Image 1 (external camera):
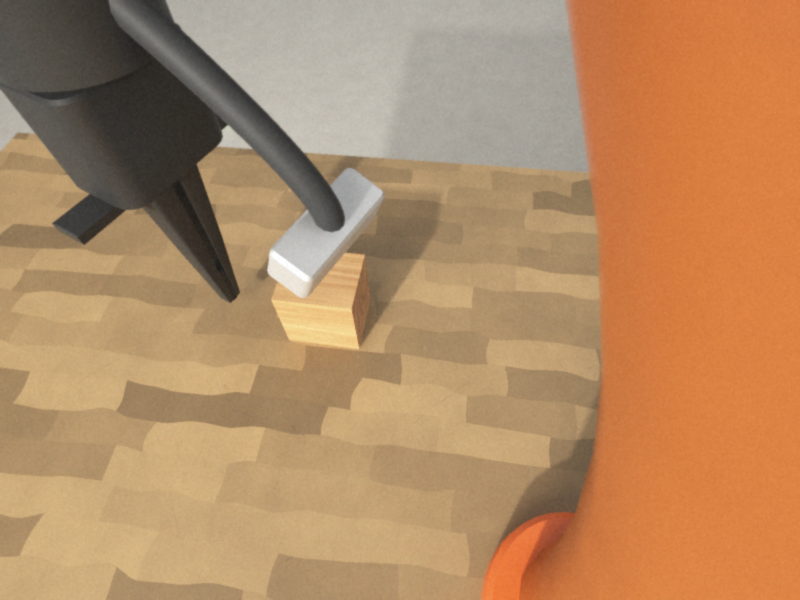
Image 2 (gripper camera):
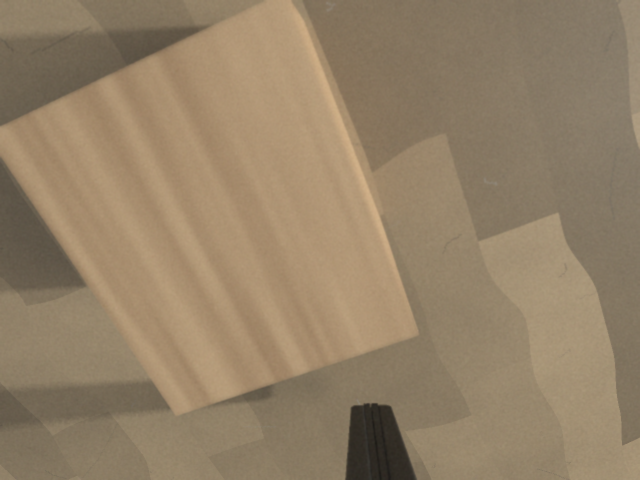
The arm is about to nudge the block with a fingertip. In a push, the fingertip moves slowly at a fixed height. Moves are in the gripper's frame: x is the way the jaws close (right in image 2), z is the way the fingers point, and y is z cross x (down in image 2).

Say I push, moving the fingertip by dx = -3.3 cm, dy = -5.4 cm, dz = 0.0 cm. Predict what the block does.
It slides, and turns clockwise by about 25° (seen from above).

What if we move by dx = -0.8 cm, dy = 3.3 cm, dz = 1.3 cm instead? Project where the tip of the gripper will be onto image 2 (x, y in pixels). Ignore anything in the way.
(339, 465)

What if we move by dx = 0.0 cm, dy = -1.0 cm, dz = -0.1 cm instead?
(371, 386)

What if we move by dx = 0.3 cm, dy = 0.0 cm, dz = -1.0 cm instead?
(384, 443)

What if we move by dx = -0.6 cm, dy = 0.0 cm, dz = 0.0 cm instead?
(346, 416)
